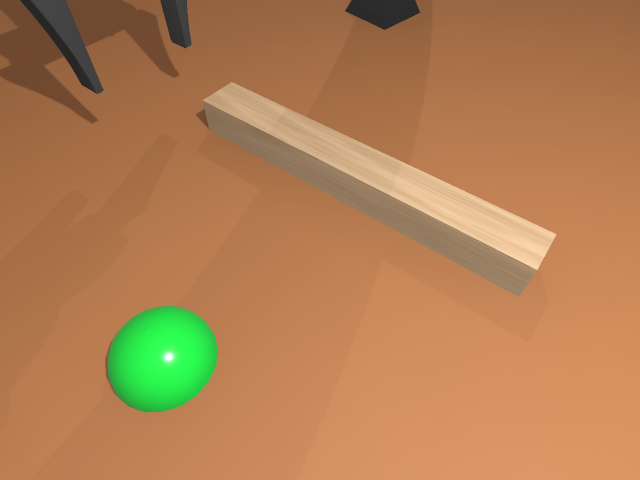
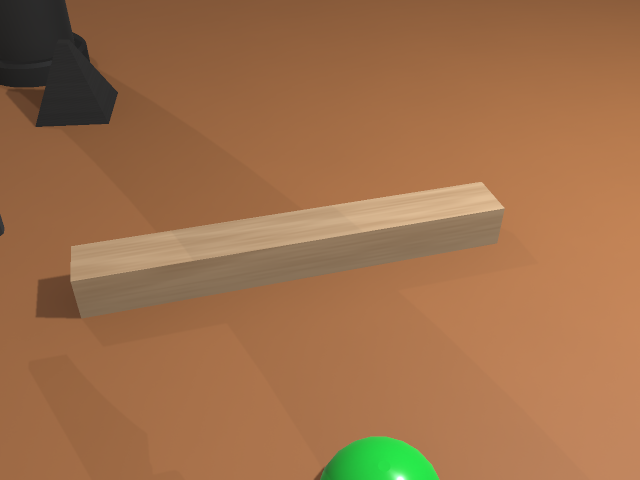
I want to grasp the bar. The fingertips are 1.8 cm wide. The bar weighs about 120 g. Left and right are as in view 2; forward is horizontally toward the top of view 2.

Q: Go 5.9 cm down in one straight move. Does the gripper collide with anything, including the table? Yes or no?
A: Yes
